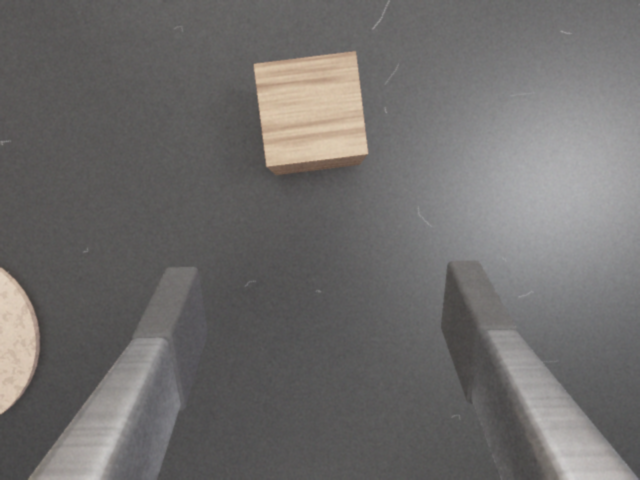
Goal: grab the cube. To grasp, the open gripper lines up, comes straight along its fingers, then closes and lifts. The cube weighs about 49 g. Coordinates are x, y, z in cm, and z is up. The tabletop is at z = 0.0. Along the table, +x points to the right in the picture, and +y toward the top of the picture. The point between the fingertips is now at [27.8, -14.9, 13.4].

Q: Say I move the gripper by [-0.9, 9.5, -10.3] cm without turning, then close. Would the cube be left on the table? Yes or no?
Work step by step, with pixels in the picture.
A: Open fingertips: [234, 53] and [371, 49]
Their height above the table: 3.1 cm
Way in: clear.
The fingers overlap it by 1.8 cm from their tips.
Width at the pads: 4.3 cm
Once gripped, the pads press on it head-on.
Weight: about 49 g
Center of mass: [311, 119]
The pads can hold that.
Answer: No

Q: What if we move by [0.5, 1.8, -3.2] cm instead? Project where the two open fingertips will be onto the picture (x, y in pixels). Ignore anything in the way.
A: [242, 227] and [436, 222]

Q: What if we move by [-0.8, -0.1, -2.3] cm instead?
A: [194, 293] and [397, 288]

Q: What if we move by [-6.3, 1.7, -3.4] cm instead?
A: [31, 231] and [222, 227]

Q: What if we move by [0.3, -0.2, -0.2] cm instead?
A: [217, 308] and [452, 303]

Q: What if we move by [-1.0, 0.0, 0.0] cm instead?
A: [165, 301] and [404, 296]

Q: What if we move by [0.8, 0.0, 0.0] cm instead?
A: [235, 301] and [475, 296]

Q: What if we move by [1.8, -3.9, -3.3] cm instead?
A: [284, 406] and [475, 402]
